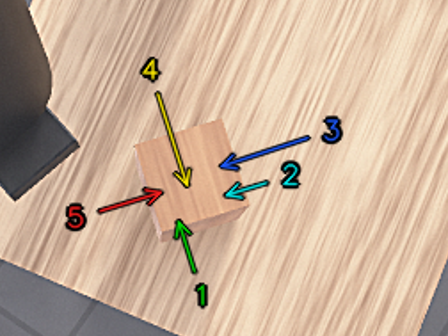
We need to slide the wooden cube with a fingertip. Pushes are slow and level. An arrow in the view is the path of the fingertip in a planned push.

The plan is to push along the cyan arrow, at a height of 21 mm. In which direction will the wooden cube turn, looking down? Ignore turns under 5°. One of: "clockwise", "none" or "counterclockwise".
clockwise
